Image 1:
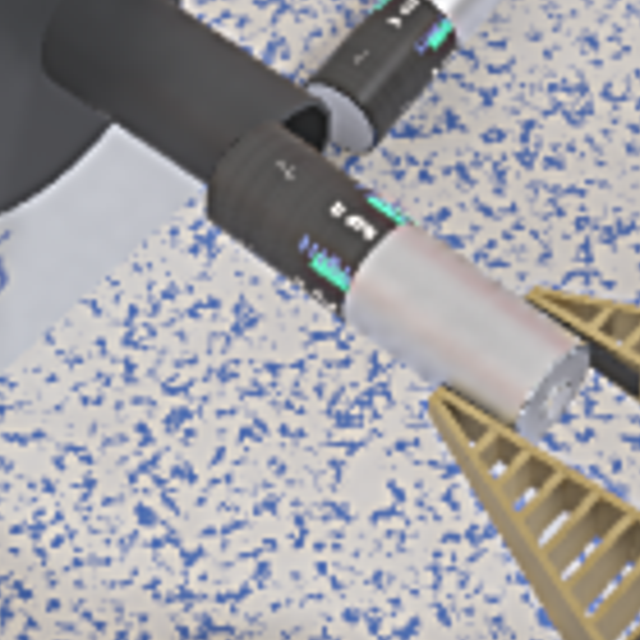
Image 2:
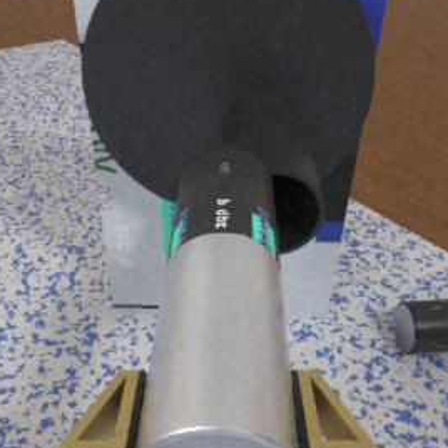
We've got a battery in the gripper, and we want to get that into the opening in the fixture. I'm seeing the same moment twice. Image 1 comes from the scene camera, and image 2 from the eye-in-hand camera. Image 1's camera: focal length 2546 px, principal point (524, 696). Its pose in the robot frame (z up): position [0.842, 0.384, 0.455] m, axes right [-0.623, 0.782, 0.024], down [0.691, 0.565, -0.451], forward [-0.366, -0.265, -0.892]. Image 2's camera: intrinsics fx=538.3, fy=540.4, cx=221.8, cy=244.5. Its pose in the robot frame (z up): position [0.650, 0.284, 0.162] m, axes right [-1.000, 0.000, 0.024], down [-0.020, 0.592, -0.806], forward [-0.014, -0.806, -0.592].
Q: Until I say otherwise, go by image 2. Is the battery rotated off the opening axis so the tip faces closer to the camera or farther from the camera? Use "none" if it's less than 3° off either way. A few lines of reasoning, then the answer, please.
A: Tip at (226, 186)
50 mm back along its center line: (220, 355)
If it were straight, that would be at (228, 351)
The difference has a component of 3.3 px farther from the camera
At about 4.52 px/mm, that's 3.3 / 4.52 = 0.7 mm
Its tail end leans asin(0.7 / 50) = 1° that way, so its tip points closer to the camera
So: none
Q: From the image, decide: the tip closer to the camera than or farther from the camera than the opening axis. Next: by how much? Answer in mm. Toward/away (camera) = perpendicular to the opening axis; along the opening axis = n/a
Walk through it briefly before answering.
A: Image 2: tip at (226, 186), opening at (273, 214)
Image 1: tip at (243, 173), opening at (288, 159)
Let g be the gap along the axis, d the offset away from image 2's camera, and s the offset to the right in image 2
s ≈ -10.5 mm
In image 2 it looks -8.0 mm out along the axis: 0.55 g + 0.83 d + 0.06 s = -8.0
In image 1 it looks -5.1 mm out along the axis: 0.9 g + 0.41 d + 0.17 s = -5.1
Solving: g = 0.5 mm, d = -9.2 mm
So: 9.2 mm closer
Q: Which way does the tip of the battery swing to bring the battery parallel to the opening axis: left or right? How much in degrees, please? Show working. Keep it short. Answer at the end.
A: Tip at (226, 186)
50 mm back along its center line: (220, 355)
If it were straight, that would be at (228, 351)
The difference has a component of 8.2 px left
At about 6.51 px/mm, that's 8.2 / 6.51 = 1.3 mm
Its tail end leans asin(1.3 / 50) = 1° that way, so its tip points right
So: 1° left
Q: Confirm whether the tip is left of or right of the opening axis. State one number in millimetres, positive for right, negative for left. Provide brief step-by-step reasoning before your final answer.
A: Tip at (226, 186), opening at (273, 214)
Gap along the axis ≈ 0.4 mm
Pushed straight in, it lands at (226, 185)
Its miss has a component of 45.1 px left
Scale that way ≈ 4.3 px/mm
Offset = 45.1 / 4.3 = 10.5 mm
So: -10.5
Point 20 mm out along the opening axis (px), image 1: (373, 217)
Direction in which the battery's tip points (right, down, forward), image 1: [-0.77, -0.59, 0.26]
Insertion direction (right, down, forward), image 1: [-0.78, -0.56, 0.26]
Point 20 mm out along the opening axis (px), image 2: (281, 267)
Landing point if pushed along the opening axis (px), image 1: (242, 172)
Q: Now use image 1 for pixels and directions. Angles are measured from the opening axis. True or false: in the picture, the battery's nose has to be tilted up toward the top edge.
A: False
